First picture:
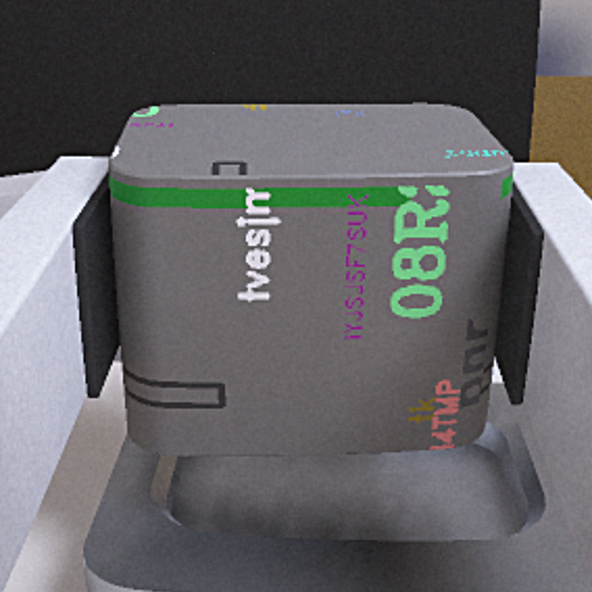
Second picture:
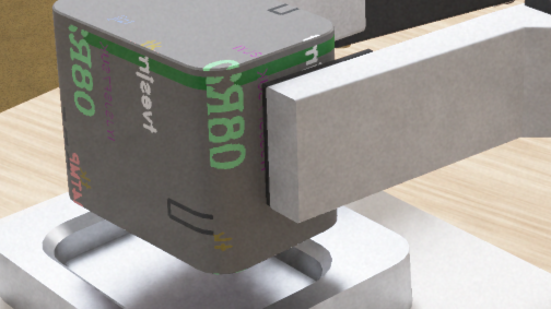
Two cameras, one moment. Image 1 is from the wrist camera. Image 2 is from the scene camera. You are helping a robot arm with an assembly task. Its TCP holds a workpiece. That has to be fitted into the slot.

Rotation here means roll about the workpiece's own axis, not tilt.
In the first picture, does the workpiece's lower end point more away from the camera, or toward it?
Away
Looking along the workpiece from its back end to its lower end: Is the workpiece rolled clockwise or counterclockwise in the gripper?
Counterclockwise
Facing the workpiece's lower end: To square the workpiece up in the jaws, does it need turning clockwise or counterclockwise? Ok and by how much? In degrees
Counterclockwise, 4°
